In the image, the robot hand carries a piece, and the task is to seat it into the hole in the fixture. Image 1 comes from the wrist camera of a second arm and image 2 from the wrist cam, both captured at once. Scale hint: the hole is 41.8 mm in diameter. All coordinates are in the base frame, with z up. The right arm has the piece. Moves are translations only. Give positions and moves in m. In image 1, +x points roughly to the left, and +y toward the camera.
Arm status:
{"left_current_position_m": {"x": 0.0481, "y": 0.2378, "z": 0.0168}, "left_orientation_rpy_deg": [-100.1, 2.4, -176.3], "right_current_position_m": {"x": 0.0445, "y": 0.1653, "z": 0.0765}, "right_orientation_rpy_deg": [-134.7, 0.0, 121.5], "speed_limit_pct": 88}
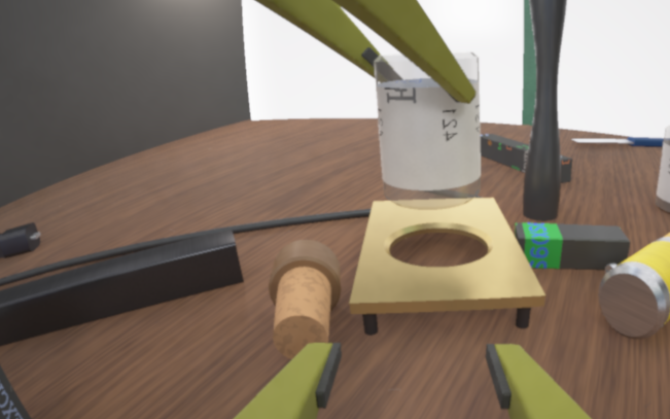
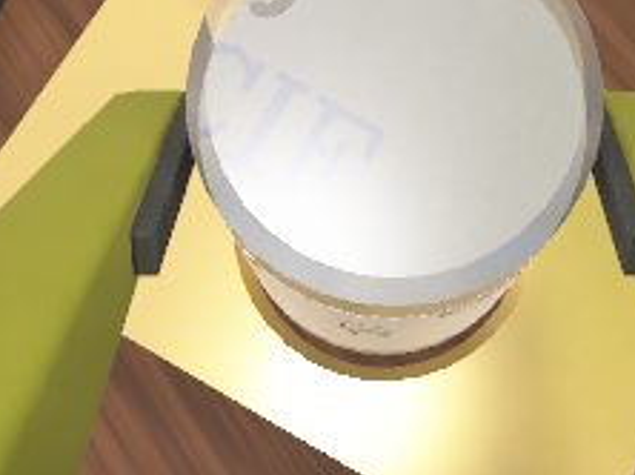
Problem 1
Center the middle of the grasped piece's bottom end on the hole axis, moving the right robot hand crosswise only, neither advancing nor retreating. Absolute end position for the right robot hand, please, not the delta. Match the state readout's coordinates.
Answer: {"x": 0.0422, "y": 0.1638, "z": 0.0765}
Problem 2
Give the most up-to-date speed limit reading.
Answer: 88%
